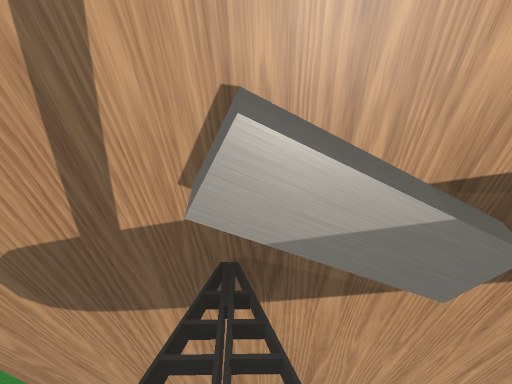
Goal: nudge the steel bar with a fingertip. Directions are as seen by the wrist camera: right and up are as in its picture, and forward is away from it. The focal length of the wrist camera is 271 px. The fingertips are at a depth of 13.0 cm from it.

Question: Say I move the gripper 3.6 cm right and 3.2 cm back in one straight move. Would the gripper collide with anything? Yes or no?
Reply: No
